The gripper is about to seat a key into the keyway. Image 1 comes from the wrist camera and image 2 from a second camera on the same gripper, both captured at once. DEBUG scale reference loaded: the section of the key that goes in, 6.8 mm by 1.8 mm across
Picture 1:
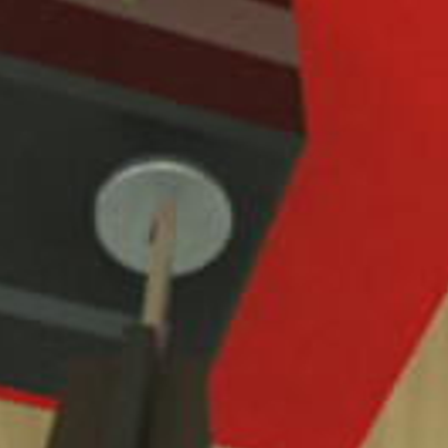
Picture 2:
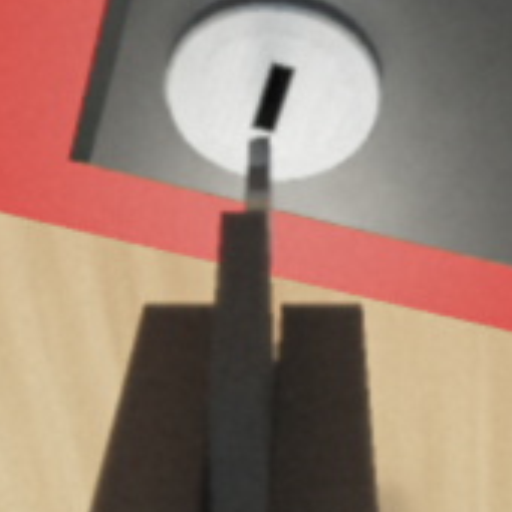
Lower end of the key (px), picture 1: x=169, y=205
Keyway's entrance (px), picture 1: x=162, y=223
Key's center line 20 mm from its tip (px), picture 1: x=154, y=324
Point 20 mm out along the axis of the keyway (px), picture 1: x=155, y=321
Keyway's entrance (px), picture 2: x=273, y=98
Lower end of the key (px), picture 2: x=260, y=147
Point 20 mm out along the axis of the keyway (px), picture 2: x=257, y=261
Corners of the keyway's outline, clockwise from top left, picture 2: x=271, y=60, x=297, y=67, x=274, y=134, x=249, y=128
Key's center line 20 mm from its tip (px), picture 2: x=256, y=278
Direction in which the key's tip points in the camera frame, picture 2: [-0.05, -0.52, 0.85]
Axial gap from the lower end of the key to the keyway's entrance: 2 mm
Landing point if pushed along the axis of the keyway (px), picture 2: x=261, y=135
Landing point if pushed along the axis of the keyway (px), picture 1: x=170, y=198
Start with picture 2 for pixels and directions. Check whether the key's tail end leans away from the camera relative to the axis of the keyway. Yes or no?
No
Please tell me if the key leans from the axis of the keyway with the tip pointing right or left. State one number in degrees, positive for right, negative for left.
-2
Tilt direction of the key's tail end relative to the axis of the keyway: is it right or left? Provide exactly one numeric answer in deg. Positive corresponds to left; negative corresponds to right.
-2
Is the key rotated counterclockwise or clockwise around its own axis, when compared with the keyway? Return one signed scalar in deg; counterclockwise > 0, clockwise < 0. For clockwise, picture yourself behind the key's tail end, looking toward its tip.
18
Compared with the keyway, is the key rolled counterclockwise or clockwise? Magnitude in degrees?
18° counterclockwise
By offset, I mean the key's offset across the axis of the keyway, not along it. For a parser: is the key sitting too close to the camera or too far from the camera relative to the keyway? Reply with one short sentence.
It is too far from the camera.
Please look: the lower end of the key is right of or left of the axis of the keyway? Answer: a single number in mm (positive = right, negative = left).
-1
